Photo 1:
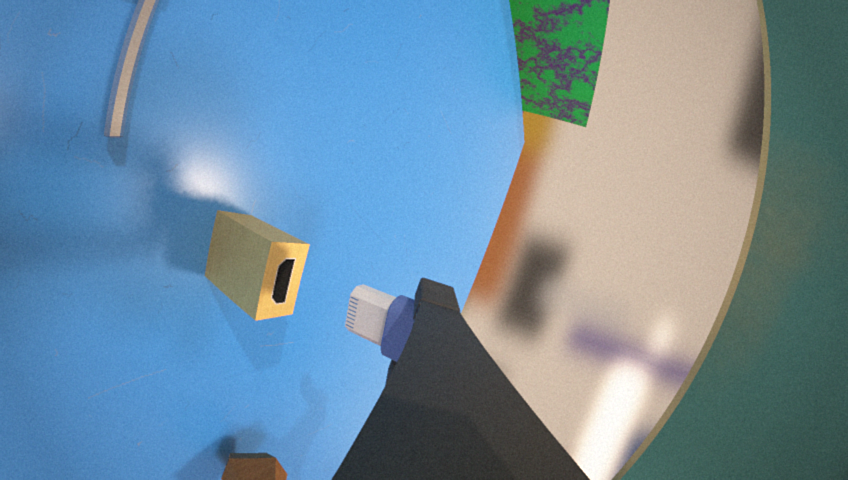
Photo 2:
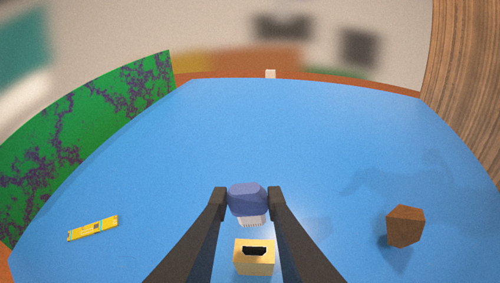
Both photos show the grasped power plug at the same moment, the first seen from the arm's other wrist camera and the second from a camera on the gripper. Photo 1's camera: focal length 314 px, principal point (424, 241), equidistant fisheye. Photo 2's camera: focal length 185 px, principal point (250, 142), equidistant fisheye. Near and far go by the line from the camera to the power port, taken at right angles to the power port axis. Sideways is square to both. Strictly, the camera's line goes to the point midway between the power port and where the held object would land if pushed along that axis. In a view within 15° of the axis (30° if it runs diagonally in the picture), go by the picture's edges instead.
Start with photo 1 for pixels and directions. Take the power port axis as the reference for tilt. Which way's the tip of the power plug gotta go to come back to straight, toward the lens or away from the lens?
Toward

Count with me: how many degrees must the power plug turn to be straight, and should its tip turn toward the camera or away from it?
2.6 degrees, toward the camera.

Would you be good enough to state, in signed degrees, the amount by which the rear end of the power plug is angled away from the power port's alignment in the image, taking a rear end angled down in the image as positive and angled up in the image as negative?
-3.1°

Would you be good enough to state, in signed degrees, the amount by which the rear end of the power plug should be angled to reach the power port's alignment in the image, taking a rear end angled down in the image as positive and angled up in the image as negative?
+3.1°

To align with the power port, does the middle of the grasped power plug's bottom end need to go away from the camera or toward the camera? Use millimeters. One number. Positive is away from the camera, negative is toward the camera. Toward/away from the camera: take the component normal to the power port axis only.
-9.4

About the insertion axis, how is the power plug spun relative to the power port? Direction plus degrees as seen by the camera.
CCW 4.7°

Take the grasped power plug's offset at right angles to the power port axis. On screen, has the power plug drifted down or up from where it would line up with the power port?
Up

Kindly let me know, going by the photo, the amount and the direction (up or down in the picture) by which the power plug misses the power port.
Up, 4.7 mm

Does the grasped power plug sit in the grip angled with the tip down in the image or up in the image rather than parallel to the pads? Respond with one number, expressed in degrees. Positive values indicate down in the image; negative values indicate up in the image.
6.7
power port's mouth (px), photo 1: (282, 281)
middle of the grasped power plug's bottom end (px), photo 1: (353, 308)
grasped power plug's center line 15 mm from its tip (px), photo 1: (386, 323)
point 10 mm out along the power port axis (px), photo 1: (299, 292)
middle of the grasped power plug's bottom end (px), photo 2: (252, 222)
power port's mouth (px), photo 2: (254, 250)
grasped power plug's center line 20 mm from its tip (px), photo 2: (248, 206)
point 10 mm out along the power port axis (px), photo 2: (253, 246)
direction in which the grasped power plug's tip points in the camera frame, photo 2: [0.13, 0.80, 0.59]
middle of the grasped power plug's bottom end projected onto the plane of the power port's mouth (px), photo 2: (254, 239)
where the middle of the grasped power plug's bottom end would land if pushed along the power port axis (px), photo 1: (301, 279)

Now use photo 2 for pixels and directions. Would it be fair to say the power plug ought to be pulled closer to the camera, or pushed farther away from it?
pulled
